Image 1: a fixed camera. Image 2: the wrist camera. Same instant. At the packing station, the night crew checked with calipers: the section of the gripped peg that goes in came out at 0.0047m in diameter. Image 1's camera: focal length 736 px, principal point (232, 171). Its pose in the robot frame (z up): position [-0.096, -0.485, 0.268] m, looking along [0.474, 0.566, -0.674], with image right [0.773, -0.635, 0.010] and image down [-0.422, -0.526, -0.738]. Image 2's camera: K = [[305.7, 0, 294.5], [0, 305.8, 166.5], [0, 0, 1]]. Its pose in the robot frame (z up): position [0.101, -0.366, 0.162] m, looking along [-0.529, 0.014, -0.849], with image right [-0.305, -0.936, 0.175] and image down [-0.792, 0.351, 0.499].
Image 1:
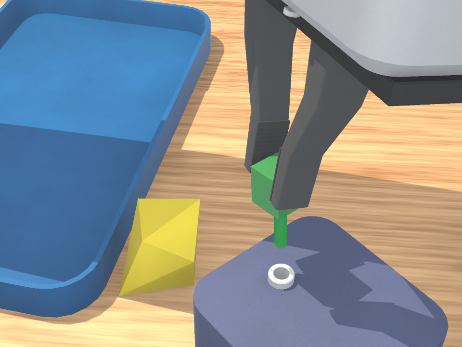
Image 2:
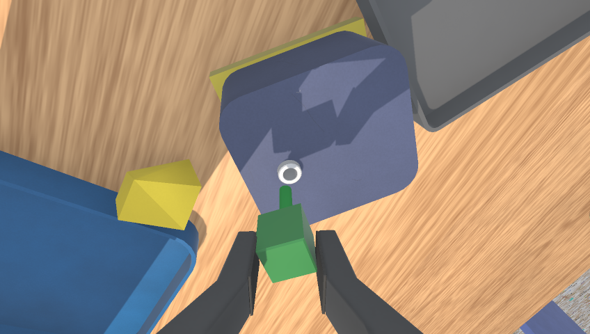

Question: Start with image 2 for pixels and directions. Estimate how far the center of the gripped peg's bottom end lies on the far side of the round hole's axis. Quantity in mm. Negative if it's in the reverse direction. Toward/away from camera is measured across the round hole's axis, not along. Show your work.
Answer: Image 2: tip at (285, 189), round hole at (290, 174)
Image 1: tip at (280, 245), round hole at (281, 273)
Let g be the gap along the axis, d the offset away from image 2's camera, and s the offset to the right in image 2
s ≈ -3.5 mm
In image 2 it looks 4.9 mm out along the axis: 0.54 g + 0.84 d + 0.02 s = 4.9
In image 1 it looks 10.0 mm out along the axis: 0.64 g - 0.5 d - 0.58 s = 10.0
Solving: g = 11.4 mm, d = -1.4 mm
Answer: -1.4
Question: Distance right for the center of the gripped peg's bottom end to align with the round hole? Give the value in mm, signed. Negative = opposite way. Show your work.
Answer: Tip at (285, 189), round hole at (290, 174)
Gap along the axis ≈ 11.3 mm
Pushed straight in, it lands at (281, 174)
Its miss has a component of 8.5 px left
Scale that way ≈ 2.44 px/mm
Offset = 8.5 / 2.44 = 3.5 mm
Answer: 3.5
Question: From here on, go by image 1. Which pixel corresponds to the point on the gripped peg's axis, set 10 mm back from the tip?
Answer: (280, 224)
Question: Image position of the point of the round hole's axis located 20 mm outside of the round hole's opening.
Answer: (284, 236)
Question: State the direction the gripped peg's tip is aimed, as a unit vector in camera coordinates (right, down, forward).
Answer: [0.04, 0.81, 0.58]
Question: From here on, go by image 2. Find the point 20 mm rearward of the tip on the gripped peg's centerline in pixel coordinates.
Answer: (286, 225)
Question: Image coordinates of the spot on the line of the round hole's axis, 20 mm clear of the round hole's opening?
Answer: (299, 203)
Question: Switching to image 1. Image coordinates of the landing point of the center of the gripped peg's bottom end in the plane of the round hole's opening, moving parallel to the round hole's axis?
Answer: (278, 265)
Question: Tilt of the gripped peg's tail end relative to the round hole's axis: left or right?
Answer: Left
